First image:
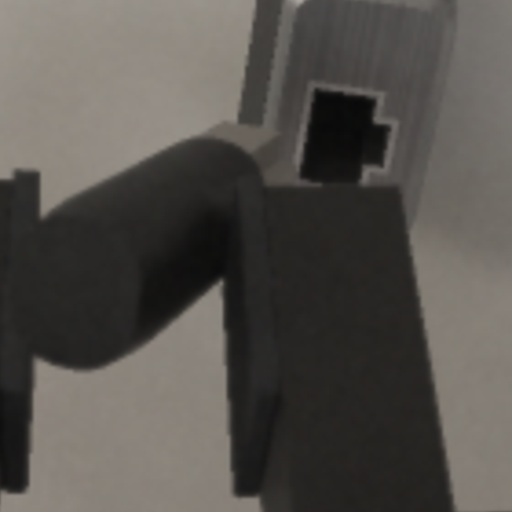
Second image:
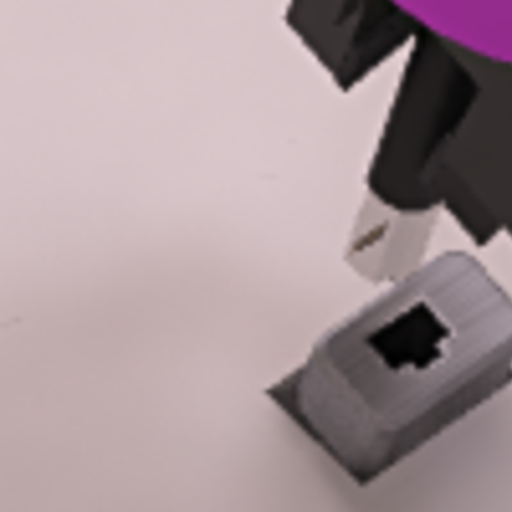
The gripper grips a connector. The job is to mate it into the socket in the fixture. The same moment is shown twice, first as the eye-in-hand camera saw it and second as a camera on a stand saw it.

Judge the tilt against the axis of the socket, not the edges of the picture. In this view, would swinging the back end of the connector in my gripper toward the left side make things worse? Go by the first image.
Yes

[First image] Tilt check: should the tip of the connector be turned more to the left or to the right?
left

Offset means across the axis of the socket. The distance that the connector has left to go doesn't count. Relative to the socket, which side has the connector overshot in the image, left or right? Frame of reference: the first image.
Left

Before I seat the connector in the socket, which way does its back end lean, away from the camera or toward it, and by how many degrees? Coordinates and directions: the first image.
Toward the camera, by 18 degrees.
